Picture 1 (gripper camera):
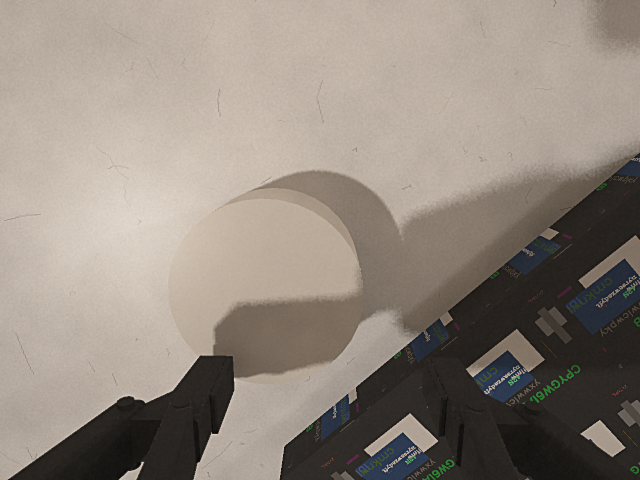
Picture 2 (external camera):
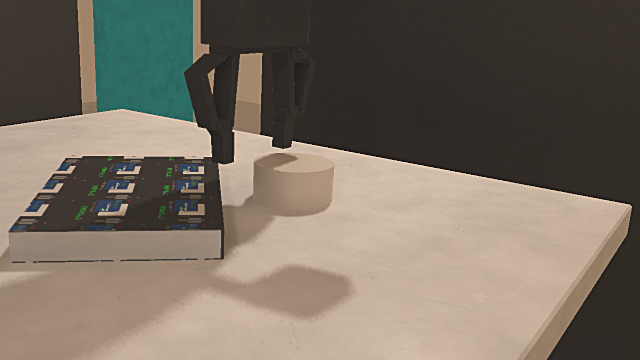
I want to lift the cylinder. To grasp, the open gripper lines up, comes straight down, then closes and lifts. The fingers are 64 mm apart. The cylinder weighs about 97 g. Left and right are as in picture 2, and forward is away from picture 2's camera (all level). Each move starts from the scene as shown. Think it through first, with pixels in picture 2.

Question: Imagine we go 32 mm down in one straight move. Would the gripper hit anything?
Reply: Path of the gripper's tip: [254, 154] to [253, 191]
Height above the table: 37 mm to 4 mm
After 7 mm, a finger hits the cylinder at [273, 154].
Answer: Yes.

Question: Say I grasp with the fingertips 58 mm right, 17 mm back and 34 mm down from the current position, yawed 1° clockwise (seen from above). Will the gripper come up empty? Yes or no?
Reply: Open fingertips: [298, 212] and [343, 195]
Their height above the table: 2 mm
Way in: clear.
The fingers overlap it by 28 mm from their tips.
They only catch its edge, so the first finger pushes it aside.
Answer: Yes
